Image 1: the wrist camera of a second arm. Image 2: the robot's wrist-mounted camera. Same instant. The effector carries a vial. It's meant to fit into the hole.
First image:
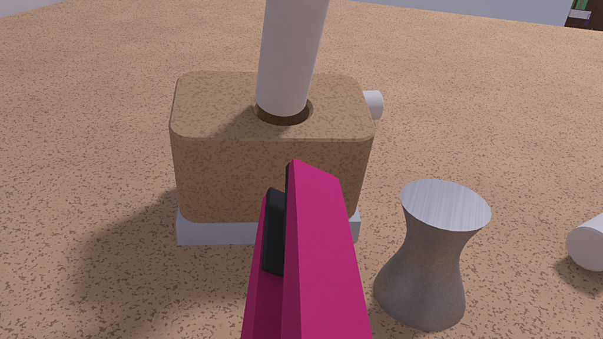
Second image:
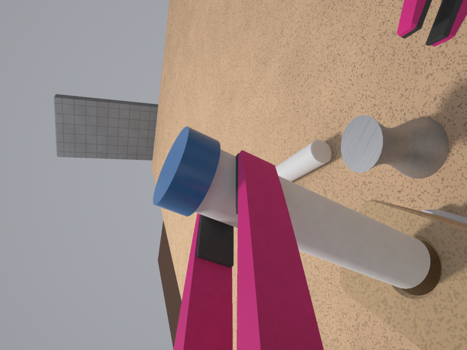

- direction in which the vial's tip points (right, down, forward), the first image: [-0.16, 0.61, 0.78]
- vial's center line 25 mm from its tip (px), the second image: (373, 248)
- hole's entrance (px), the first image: (282, 106)
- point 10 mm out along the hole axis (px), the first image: (283, 91)
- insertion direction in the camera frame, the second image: [0.89, 0.21, 0.40]
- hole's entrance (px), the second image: (411, 265)
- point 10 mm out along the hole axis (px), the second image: (398, 263)
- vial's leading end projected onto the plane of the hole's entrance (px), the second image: (414, 263)
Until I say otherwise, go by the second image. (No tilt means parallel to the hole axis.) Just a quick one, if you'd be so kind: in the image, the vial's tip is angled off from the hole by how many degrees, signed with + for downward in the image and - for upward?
+10°
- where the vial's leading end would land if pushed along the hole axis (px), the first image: (279, 108)
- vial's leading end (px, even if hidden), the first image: (280, 99)
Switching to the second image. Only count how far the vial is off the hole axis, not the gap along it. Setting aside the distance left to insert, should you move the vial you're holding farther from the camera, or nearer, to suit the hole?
Farther
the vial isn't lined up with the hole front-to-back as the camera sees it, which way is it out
forward, toward the camera
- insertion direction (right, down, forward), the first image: [-0.09, 0.73, 0.68]
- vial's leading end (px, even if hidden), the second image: (406, 262)
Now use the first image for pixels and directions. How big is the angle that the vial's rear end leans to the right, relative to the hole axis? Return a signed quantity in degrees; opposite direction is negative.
4
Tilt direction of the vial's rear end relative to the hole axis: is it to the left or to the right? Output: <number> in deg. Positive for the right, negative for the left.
4
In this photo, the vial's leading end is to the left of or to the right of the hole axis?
left
